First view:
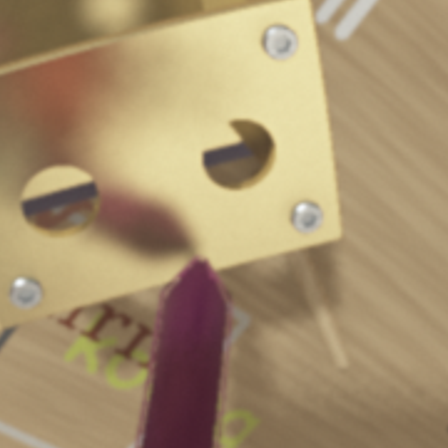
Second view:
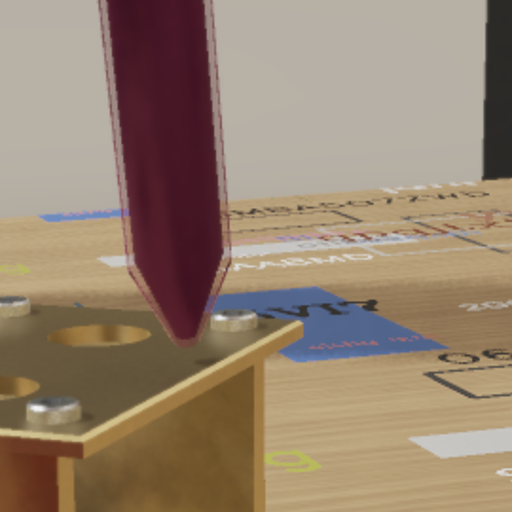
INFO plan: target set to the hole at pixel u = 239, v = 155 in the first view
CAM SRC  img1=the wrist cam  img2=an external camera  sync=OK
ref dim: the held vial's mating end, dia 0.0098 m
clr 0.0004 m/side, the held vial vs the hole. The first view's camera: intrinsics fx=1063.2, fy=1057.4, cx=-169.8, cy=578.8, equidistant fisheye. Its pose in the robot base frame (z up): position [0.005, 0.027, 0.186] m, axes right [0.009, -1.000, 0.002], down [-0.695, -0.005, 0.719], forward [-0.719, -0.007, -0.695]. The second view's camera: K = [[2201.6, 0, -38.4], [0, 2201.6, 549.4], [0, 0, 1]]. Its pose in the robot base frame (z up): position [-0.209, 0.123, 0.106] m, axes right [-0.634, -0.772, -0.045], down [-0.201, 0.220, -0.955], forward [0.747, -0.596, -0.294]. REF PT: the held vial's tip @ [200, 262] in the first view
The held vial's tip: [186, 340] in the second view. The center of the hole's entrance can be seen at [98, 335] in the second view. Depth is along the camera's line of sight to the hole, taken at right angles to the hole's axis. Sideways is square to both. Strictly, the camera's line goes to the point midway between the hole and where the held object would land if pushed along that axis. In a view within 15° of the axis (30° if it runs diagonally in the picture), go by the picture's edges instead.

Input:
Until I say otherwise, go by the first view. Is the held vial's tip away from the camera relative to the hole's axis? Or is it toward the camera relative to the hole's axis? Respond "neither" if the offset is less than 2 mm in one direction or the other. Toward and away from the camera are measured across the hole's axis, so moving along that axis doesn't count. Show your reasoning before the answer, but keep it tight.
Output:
The first view: tip at [200, 262], hole at [239, 155]
The second view: tip at [186, 340], hole at [98, 335]
Let g be the gap along the axis, d the offset away from the first view's camera, and s the offset to the right in the first view
s ≈ -12.7 mm
In the first view it looks 8.4 mm out along the axis: 0.5 g + 0.86 d + 0.07 s = 8.4
In the second view it looks -0.8 mm out along the axis: 0.98 g - 0.02 d + 0.2 s = -0.8
Solving: g = 2.0 mm, d = 9.7 mm
Final answer: away
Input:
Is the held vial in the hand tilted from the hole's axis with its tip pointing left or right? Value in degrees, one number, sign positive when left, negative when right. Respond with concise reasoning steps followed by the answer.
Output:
Tip at [200, 262]
30 mm back along its center line: [181, 419]
If it were straight, that would be at [270, 390]
The difference has a component of 92.8 px left
At about 8.37 px/mm, that's 92.8 / 8.37 = 11.1 mm
Its tail end leans asin(11.1 / 30) = 22° that way, so its tip points right
Final answer: -22
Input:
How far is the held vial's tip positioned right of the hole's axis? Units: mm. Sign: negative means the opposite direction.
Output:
-12.7
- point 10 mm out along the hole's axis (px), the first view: [264, 187]
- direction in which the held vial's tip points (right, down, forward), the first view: [0.30, -0.82, 0.49]
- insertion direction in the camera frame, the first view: [0.00, -0.72, 0.70]
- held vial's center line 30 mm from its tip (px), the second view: [160, 55]
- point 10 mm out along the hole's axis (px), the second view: [95, 238]
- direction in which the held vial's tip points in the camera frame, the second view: [0.14, 0.78, 0.61]
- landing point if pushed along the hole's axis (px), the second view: [186, 361]
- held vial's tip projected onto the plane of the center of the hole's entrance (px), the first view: [196, 255]
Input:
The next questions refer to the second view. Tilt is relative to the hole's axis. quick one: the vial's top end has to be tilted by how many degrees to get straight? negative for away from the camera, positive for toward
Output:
-21°
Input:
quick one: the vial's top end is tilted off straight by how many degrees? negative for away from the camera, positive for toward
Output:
+21°
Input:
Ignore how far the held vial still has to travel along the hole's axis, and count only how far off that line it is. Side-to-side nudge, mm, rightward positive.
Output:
-8.7 mm
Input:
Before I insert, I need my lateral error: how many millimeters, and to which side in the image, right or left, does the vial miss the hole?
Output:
8.7 mm, right
